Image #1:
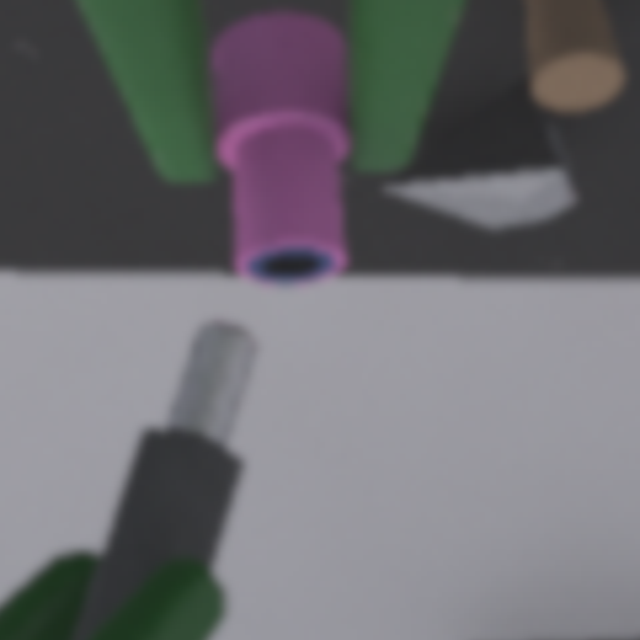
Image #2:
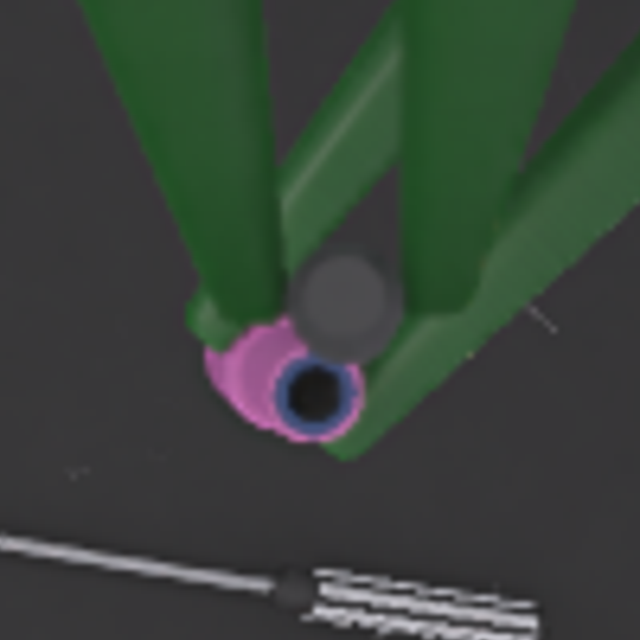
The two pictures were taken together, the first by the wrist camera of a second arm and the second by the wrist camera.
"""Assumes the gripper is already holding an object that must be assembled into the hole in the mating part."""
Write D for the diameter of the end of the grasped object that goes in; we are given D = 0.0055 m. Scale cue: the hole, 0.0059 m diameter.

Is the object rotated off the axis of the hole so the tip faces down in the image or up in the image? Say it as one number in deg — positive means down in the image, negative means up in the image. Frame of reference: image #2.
12

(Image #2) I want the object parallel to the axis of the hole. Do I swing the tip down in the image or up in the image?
up

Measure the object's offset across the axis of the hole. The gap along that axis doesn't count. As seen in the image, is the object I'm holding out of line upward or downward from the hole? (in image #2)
upward

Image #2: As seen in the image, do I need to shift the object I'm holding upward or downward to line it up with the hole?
downward

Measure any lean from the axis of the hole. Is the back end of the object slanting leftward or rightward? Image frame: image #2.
It slants leftward.

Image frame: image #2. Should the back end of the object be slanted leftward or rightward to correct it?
It should be slanted rightward.
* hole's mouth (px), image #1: [291, 265]
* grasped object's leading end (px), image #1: [230, 330]
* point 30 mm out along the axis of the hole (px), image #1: [312, 583]
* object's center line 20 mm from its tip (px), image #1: [161, 549]
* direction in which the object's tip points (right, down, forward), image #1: [0.25, -0.88, 0.39]
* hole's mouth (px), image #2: [315, 394]
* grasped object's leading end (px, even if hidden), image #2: [345, 319]
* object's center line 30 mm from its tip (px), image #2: [345, 302]
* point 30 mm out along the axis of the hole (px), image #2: [404, 465]
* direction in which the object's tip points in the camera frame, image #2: [-0.06, -0.01, 1.00]
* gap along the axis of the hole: 9.0 mm
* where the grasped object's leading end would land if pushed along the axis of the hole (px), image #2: [321, 305]
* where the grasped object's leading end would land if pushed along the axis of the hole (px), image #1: [226, 236]
